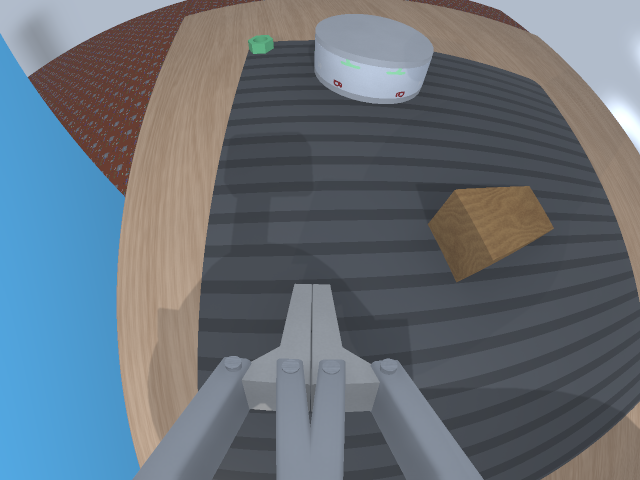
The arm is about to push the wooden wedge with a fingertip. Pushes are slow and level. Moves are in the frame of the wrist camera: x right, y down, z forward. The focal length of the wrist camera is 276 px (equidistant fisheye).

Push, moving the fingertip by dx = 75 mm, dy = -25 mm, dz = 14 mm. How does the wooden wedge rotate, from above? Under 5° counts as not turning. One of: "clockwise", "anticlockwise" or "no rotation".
no rotation

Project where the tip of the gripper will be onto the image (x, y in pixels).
(465, 237)

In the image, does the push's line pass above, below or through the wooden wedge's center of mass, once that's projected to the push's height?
Through it
